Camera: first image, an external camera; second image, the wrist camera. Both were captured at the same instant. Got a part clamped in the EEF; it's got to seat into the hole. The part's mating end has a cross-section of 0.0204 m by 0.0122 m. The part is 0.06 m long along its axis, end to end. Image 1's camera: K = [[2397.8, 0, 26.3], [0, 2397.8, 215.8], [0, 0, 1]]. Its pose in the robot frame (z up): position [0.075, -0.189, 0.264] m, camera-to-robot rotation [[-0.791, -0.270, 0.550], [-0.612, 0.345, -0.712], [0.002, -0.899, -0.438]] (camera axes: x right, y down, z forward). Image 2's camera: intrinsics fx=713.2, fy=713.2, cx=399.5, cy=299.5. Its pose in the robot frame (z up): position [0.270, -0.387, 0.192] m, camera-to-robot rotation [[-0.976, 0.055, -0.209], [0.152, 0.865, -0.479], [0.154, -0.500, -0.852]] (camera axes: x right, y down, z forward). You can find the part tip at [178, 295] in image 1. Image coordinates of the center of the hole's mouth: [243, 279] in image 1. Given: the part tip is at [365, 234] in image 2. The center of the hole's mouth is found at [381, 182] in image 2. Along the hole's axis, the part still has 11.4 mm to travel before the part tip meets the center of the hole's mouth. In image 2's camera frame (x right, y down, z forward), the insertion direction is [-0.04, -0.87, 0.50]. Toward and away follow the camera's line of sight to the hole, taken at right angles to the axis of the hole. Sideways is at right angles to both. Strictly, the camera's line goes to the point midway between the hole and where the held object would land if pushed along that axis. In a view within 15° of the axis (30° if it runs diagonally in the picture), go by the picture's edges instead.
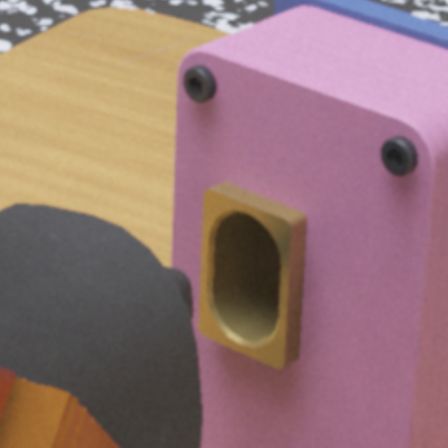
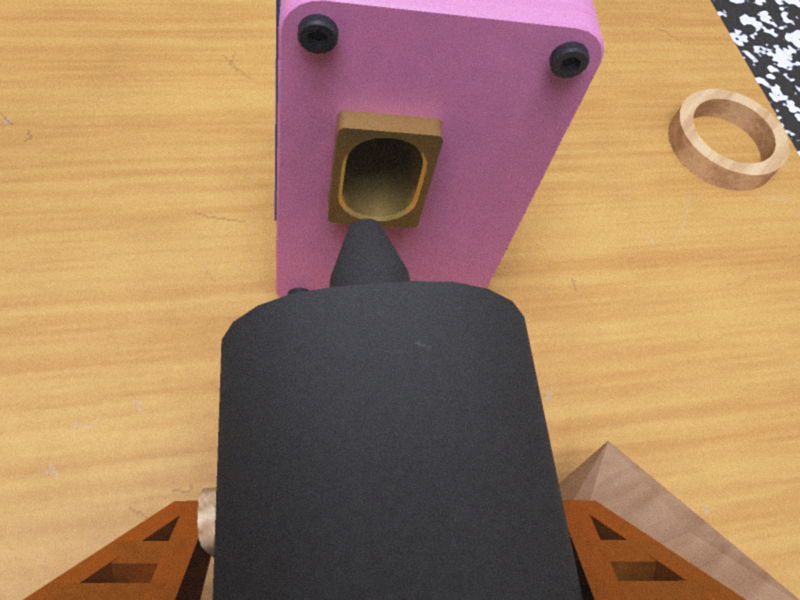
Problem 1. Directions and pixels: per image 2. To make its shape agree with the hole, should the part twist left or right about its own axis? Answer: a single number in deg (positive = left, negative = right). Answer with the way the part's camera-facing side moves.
-8
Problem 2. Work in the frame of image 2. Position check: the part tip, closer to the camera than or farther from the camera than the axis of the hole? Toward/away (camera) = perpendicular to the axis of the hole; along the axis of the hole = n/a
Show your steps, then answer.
Image 2: tip at [365, 234], hole at [381, 182]
Image 1: tip at [178, 295], hole at [243, 279]
Let g be the gap along the axis, d the offset away from image 2's camera, and s the offset to the right in image 2
s ≈ -2.9 mm
In image 2 it looks 8.3 mm out along the axis: 0.77 g + 0.63 d + 0.01 s = 8.3
In image 1 it looks -2.2 mm across the axis (down is positive): 0.85 d + 0.53 s = -2.2
Solving: g = 11.5 mm, d = -0.8 mm
So: Closer
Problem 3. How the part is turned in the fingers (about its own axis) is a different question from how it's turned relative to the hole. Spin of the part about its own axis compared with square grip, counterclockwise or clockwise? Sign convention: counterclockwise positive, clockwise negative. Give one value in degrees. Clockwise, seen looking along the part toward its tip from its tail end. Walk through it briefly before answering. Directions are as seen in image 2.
Across its tip, its midline runs from [348, 235] to [381, 233]
Square in the fingers, that would run from [348, 235] to [381, 233]
So it's rolled about 0°
So: 0
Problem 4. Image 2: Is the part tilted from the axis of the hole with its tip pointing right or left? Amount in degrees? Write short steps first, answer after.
Tip at [365, 234]
50 mm back along its center line: [391, 549]
If it were straight, that would be at [369, 550]
The difference has a component of 22.7 px right
At about 7.71 px/mm, that's 22.7 / 7.71 = 2.9 mm
Its tail end leans asin(2.9 / 50) = 3° that way, so its tip points left
So: Left, 3 degrees
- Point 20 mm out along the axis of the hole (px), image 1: [155, 324]
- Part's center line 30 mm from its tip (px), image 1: [47, 369]
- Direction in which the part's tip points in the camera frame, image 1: [0.66, -0.32, 0.68]
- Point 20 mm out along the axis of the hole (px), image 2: [384, 280]
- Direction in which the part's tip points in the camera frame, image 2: [-0.09, -0.86, 0.50]
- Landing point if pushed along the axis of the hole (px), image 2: [364, 180]
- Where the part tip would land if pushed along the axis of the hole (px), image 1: [228, 271]
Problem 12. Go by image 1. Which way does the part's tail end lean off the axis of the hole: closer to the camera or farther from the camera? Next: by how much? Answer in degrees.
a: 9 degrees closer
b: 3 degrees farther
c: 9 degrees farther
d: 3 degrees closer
d
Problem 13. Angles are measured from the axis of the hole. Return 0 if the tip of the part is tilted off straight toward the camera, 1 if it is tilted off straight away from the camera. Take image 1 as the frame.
1
